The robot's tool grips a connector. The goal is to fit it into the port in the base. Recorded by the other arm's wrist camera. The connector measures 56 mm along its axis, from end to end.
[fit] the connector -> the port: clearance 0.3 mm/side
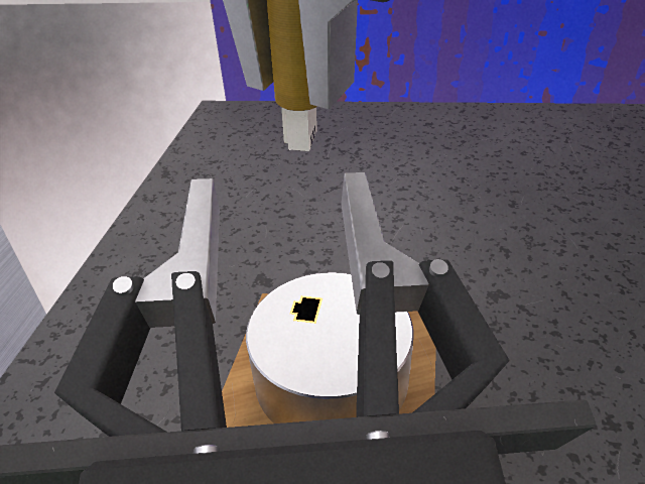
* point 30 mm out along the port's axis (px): (303, 249)
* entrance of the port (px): (308, 309)
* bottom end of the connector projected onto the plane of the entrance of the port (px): (313, 301)
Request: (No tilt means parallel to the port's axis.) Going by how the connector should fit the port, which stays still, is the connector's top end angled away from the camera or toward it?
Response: The top end is angled 6 degrees toward the camera.
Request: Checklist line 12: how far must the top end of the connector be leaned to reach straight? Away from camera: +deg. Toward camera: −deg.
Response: 6°
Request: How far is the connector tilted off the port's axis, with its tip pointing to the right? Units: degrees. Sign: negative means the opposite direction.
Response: -1
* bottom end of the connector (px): (302, 140)
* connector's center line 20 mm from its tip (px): (300, 81)
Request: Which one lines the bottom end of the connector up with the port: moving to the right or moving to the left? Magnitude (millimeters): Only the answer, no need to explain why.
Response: left, 2.3 mm
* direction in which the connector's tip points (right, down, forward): [0.01, 0.73, 0.69]
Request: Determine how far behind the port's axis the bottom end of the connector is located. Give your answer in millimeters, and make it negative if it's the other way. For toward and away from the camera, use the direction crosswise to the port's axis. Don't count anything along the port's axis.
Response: 4.3
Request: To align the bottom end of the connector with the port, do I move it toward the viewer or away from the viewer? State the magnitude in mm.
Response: toward, 4.3 mm
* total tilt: 6°
